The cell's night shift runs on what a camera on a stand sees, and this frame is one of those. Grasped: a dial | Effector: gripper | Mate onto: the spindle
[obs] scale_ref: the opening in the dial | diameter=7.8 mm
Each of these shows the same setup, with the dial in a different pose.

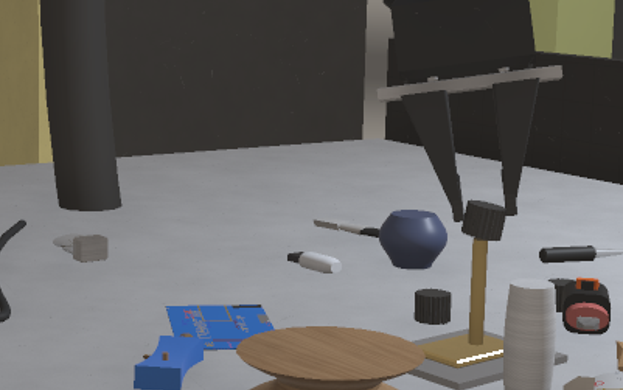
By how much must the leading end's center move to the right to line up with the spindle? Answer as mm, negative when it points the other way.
-0.1
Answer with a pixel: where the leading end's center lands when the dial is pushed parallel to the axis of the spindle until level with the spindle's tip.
(480,239)

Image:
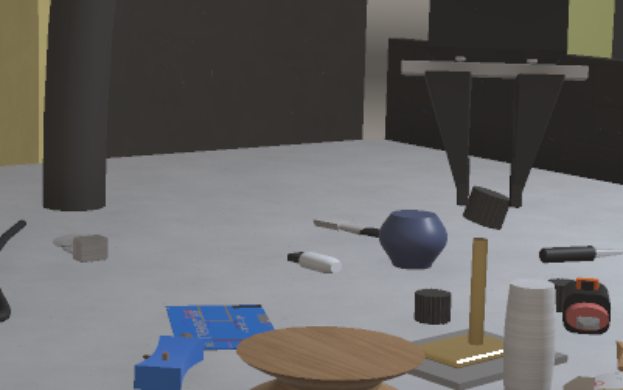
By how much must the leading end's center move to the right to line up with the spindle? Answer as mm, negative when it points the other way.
-0.2
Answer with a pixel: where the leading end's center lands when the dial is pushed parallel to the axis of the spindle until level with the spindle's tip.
(480,240)

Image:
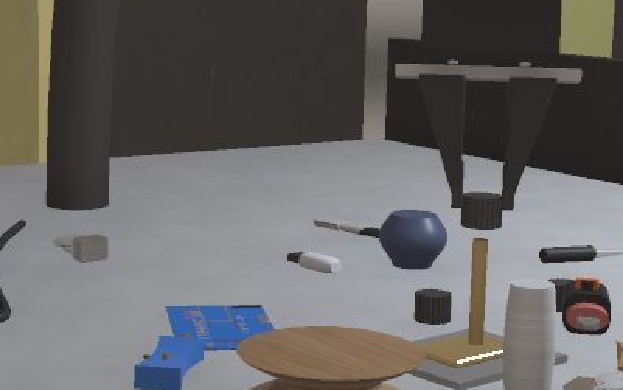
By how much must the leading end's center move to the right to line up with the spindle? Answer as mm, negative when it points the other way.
0.0
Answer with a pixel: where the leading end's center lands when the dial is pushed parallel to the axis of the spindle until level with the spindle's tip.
(480,239)

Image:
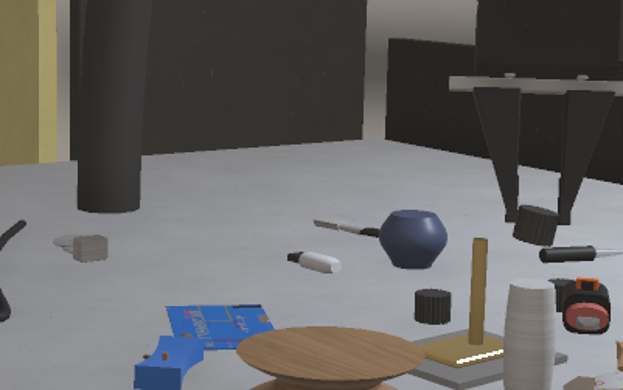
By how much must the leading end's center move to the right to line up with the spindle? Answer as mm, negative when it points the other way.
-25.1
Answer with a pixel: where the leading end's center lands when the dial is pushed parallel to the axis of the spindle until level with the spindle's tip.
(532,244)

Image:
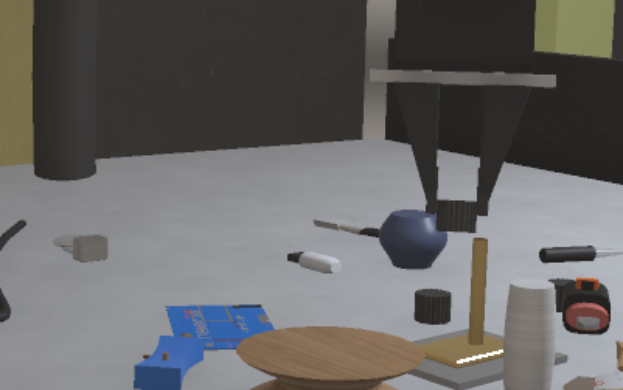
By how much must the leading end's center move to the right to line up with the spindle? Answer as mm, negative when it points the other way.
12.2
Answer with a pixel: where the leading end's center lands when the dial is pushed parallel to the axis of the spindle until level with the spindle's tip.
(455,238)

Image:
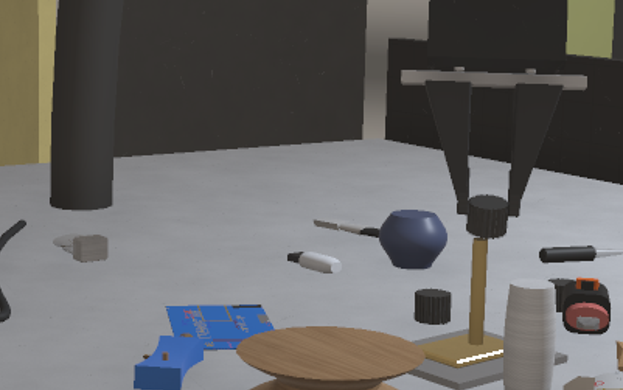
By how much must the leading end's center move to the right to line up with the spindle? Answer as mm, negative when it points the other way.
-2.6
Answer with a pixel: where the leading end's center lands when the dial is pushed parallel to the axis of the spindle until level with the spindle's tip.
(485,238)

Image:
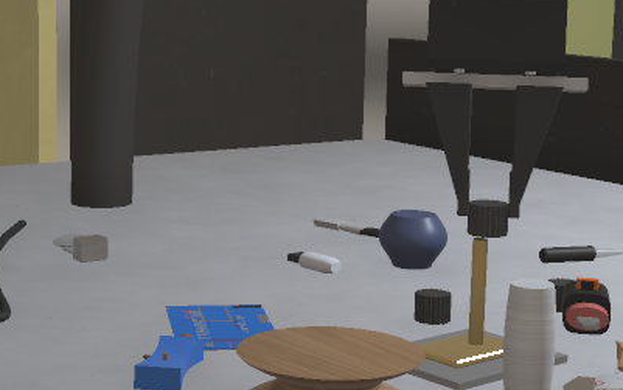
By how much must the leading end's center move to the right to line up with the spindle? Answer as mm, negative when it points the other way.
-3.2
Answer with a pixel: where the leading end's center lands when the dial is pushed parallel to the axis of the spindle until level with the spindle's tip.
(487,238)
